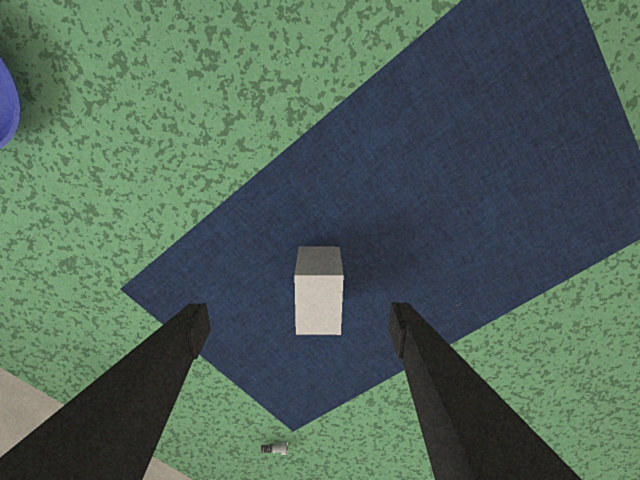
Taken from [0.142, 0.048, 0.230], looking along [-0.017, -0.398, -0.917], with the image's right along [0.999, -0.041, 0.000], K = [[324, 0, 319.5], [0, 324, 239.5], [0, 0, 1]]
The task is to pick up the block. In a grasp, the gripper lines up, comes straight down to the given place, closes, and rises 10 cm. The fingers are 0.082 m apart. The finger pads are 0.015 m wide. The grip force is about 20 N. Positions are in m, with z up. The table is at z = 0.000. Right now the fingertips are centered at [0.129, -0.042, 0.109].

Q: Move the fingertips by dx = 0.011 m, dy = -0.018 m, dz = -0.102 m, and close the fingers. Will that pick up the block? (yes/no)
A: yes

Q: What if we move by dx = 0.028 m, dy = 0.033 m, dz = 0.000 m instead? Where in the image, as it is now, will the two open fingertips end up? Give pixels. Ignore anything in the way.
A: [263, 248] and [461, 247]

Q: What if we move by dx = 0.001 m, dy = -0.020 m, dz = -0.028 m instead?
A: [233, 314] and [380, 313]
